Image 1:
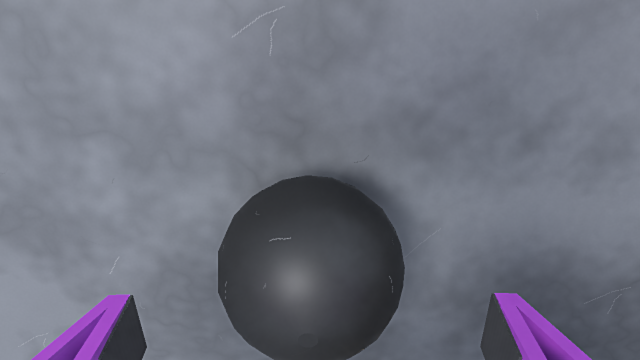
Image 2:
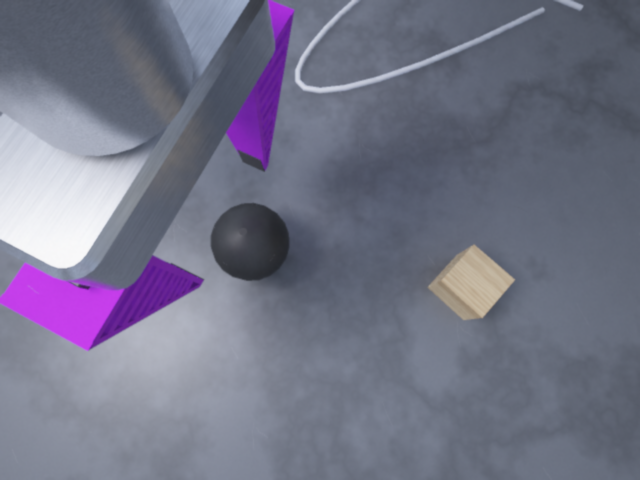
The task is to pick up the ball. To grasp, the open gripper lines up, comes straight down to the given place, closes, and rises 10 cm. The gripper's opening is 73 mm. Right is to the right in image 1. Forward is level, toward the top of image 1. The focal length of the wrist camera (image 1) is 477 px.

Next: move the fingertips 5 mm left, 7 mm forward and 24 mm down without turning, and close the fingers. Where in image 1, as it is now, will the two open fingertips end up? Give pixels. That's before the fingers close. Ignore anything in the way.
(146, 228) and (440, 227)

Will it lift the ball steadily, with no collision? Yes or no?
No

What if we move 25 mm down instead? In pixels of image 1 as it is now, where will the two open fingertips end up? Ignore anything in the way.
(172, 248) and (457, 247)

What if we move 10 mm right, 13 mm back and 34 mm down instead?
(223, 265) and (478, 264)

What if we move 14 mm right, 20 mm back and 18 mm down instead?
(227, 326) and (504, 325)

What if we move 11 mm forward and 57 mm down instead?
(196, 156) and (436, 155)
